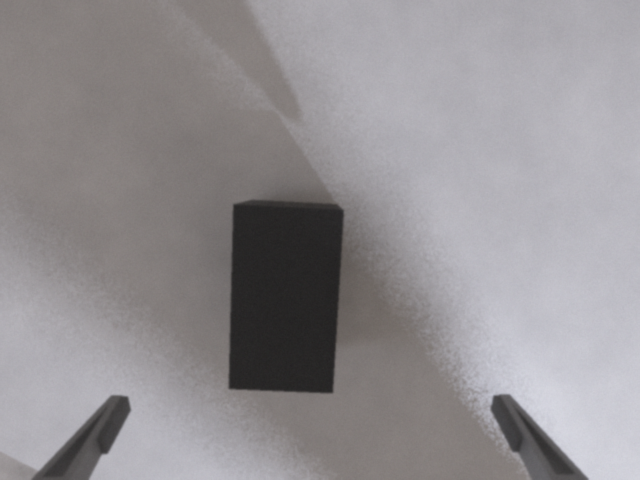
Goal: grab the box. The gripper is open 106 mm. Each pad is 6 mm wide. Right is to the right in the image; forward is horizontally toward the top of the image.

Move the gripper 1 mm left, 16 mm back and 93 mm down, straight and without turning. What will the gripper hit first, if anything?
Nothing

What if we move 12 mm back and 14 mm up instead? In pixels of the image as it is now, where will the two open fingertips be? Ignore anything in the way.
(109, 473) and (511, 471)

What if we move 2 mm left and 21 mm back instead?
(127, 469) and (479, 468)
